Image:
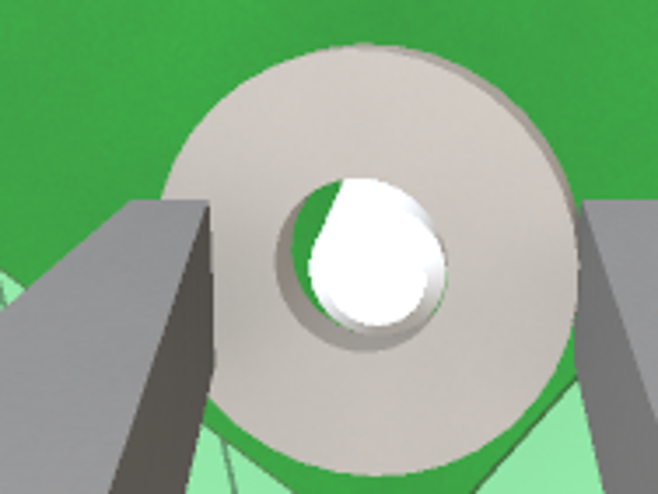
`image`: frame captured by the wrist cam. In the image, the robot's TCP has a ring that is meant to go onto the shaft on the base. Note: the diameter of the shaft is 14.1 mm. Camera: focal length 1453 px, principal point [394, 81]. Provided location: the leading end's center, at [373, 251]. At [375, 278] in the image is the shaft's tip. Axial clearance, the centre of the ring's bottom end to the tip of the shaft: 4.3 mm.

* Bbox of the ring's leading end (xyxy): [175, 44, 582, 453]
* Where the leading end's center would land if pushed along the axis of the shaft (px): [377, 237]

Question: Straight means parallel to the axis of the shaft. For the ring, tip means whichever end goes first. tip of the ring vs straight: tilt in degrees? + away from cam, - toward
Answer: +3.9°

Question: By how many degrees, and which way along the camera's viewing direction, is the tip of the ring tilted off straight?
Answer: 3.9° away from the camera

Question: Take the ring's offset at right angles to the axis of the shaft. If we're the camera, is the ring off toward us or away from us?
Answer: toward us

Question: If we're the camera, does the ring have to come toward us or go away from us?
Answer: away from us

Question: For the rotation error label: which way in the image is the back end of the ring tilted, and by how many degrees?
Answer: Left, 7.4°

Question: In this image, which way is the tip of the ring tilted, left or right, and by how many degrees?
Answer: Right, 7.4 degrees
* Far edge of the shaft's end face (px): [361, 322]
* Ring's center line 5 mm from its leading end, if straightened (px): [367, 269]
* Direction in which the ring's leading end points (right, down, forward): [0.20, -0.11, 0.97]
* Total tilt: 8.4 degrees
